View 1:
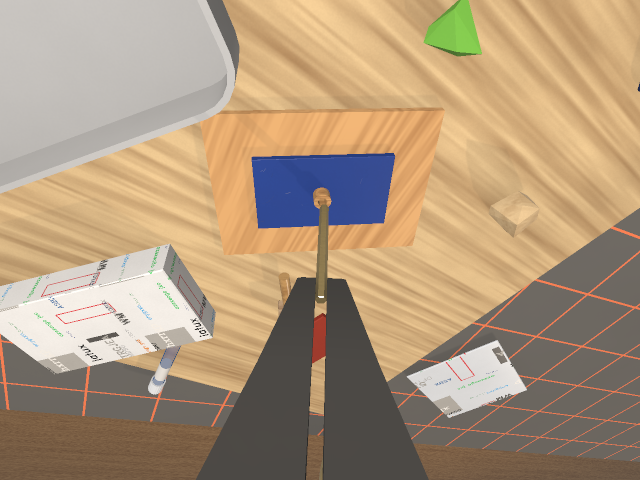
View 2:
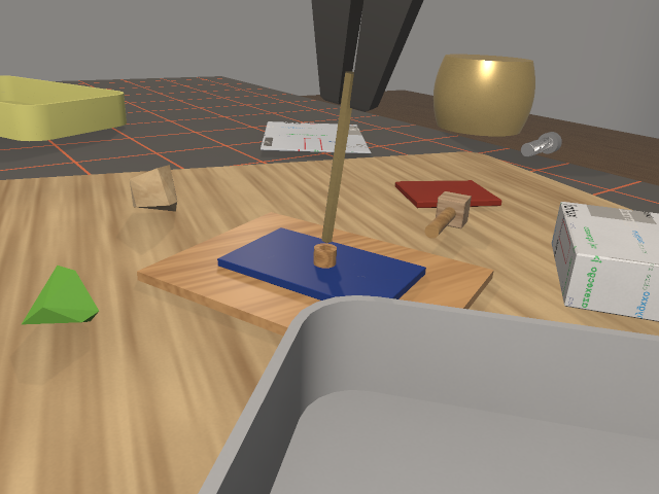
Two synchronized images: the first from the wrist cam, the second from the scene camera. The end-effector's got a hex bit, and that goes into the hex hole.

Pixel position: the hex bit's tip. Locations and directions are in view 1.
(324, 207)
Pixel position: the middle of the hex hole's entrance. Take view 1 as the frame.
(322, 202)
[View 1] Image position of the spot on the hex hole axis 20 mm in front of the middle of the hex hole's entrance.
(327, 228)
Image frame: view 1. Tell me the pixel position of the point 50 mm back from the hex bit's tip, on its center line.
(321, 280)
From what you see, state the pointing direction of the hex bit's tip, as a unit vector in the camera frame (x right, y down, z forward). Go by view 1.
[0.03, -0.61, 0.79]
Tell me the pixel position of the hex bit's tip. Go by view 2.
(326, 240)
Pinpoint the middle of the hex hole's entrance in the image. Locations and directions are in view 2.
(325, 247)
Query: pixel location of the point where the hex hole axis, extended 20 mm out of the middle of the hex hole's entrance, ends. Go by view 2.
(327, 195)
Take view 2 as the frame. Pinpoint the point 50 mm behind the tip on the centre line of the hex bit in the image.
(346, 105)
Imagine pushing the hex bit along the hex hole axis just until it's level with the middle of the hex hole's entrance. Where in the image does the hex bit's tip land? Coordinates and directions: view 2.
(326, 245)
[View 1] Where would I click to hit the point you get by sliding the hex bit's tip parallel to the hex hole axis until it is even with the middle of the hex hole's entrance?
(323, 204)
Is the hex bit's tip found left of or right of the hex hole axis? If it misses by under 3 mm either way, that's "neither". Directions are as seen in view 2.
neither
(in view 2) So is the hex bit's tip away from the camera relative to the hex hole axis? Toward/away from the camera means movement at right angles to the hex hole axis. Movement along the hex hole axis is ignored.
yes
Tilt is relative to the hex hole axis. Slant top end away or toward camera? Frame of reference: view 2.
away
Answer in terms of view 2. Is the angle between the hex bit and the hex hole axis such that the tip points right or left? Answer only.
left
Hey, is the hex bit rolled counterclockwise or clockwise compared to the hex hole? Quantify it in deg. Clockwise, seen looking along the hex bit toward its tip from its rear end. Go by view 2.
Hard to tell from this view: probably between 21 degrees clockwise and 10 degrees counterclockwise. I'd look again from closer, or from another side.
